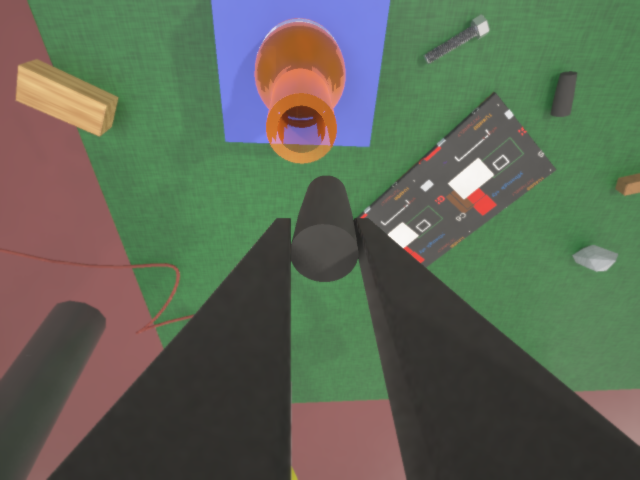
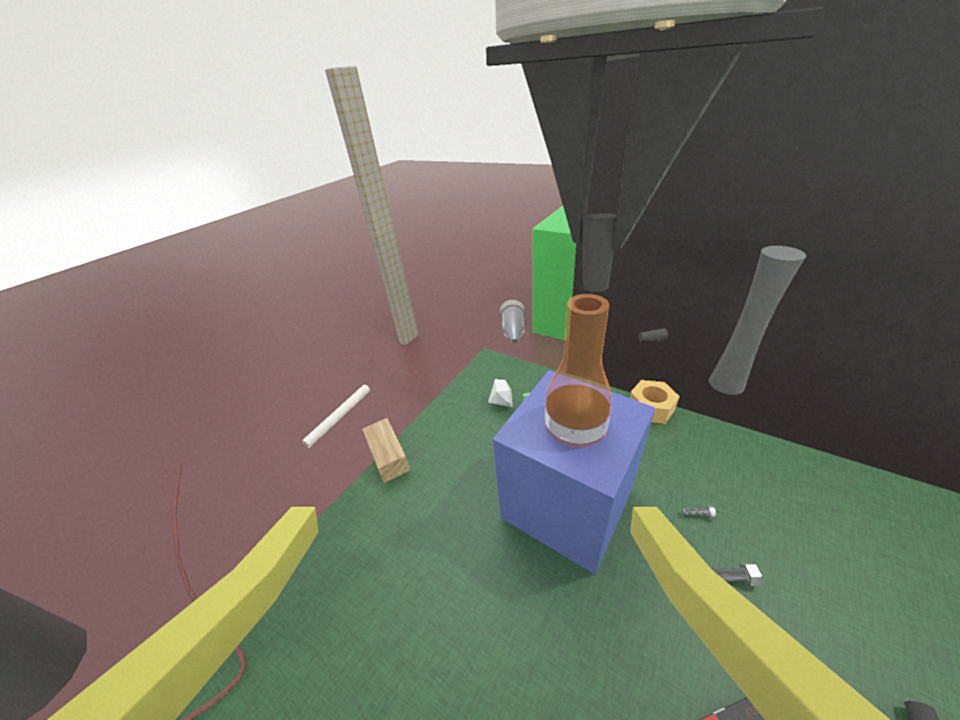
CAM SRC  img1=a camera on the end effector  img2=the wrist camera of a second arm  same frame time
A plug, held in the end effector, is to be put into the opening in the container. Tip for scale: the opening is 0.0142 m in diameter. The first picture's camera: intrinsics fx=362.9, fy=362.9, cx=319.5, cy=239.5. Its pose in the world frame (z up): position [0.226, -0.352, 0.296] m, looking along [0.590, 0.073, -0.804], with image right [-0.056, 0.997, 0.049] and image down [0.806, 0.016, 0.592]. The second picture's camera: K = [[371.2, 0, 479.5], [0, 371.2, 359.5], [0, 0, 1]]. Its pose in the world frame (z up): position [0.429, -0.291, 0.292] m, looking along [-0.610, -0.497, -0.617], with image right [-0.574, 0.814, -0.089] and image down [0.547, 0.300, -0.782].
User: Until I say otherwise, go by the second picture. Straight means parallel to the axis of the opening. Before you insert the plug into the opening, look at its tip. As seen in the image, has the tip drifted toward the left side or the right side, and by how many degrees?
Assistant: The right side, 3 degrees
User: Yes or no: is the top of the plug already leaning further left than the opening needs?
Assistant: yes
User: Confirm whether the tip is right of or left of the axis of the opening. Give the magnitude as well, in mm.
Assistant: right, 2.8 mm
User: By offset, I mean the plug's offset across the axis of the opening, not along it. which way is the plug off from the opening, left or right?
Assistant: right
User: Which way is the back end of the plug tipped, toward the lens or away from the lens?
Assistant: Away from the lens
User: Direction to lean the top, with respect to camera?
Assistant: Toward the camera.
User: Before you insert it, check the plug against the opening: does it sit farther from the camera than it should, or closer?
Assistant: Closer
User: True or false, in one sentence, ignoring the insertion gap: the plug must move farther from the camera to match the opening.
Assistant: True, it must move farther from the camera.
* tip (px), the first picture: (326, 194)
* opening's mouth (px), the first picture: (301, 130)
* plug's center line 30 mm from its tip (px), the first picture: (324, 251)
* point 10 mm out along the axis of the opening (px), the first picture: (301, 143)
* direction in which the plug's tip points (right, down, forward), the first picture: [0.03, -0.51, 0.86]
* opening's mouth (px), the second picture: (587, 304)
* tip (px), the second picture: (595, 287)
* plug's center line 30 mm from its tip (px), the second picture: (599, 219)
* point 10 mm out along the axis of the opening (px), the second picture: (589, 286)
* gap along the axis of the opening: 16.8 mm
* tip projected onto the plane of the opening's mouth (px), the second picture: (592, 318)
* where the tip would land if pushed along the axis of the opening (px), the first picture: (323, 168)
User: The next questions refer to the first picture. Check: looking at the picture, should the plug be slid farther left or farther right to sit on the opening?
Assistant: Farther left
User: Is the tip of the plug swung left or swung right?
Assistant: It's swung right.
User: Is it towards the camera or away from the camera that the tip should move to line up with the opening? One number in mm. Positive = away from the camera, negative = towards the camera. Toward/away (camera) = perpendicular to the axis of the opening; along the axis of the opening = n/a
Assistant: -12.6
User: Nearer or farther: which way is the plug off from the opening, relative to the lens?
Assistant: Farther
